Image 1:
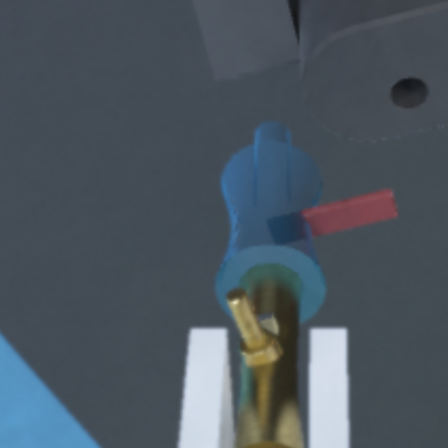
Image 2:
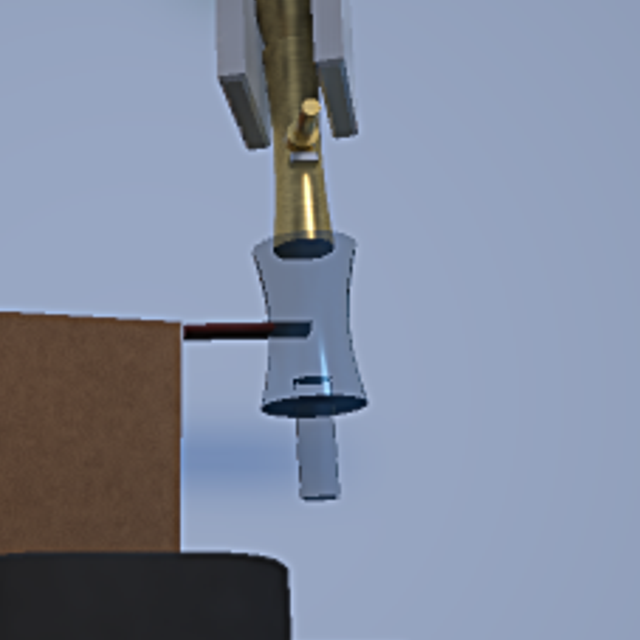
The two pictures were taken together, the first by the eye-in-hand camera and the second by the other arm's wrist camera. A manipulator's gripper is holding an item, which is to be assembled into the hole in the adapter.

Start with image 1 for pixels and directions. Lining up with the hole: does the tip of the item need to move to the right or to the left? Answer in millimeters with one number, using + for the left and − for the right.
-17

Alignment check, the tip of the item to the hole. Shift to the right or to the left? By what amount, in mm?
17 mm right

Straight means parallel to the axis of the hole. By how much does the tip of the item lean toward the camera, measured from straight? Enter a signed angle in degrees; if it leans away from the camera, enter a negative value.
-8°

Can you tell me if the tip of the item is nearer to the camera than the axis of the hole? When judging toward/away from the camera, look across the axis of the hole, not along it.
Yes
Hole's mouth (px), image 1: (409, 94)
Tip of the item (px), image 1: (272, 135)
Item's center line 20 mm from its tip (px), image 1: (271, 239)
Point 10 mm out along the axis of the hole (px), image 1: (415, 149)
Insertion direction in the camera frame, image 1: [-0.03, -0.83, 0.55]
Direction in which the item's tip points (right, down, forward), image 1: [-0.02, -0.75, 0.66]
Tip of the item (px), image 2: (320, 498)
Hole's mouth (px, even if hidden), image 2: (166, 573)
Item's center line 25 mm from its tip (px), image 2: (305, 277)
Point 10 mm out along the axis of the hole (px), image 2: (165, 484)
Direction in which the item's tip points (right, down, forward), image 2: [0.03, 0.97, -0.23]
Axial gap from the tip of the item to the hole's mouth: 7 mm
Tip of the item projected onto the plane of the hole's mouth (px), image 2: (324, 564)
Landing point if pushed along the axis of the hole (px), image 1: (272, 96)

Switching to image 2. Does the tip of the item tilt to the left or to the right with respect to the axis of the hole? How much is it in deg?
1° right
